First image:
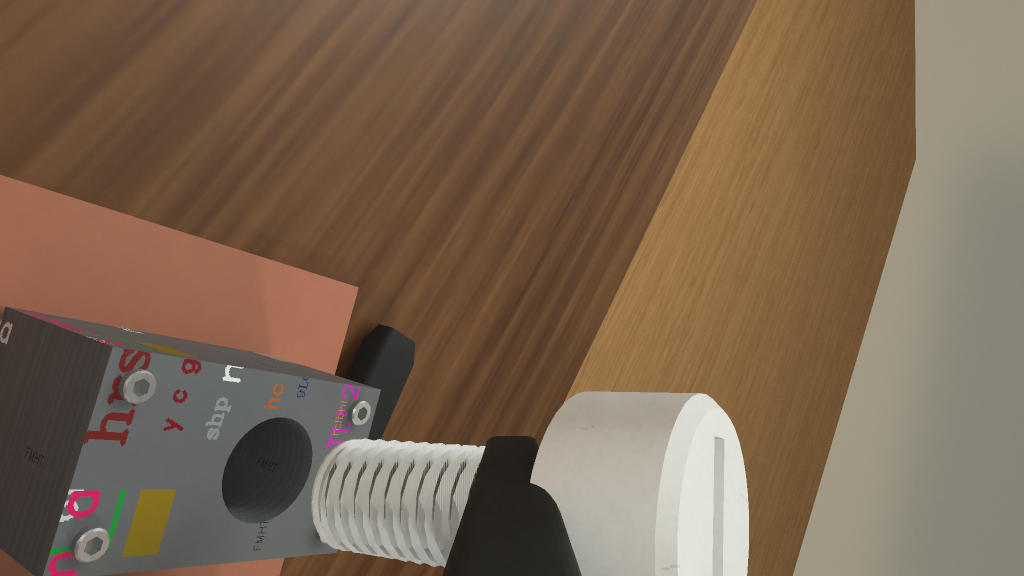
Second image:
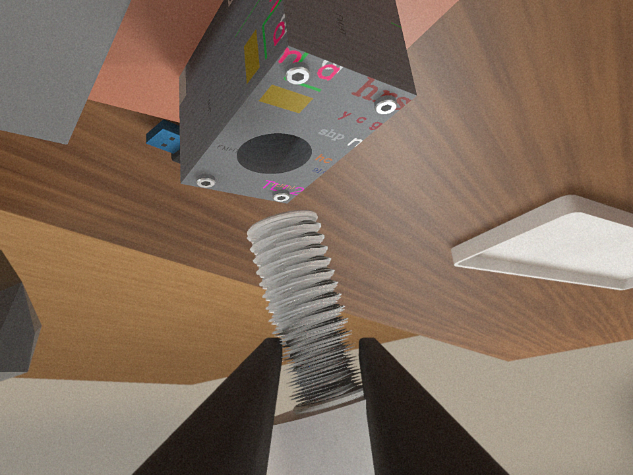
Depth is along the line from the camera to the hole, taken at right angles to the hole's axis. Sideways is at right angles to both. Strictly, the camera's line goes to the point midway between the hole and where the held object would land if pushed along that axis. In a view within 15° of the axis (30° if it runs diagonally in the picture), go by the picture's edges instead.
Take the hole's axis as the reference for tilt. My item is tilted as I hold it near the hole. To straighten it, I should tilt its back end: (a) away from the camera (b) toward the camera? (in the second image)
b
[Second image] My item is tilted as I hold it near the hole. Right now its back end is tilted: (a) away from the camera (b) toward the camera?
a
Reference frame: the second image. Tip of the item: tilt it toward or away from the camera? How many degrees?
Away, 8°
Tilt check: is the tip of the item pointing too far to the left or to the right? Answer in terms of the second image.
left
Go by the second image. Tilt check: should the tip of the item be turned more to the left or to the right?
right
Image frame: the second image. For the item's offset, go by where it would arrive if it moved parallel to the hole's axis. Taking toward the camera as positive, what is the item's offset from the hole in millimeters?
-2.4 mm
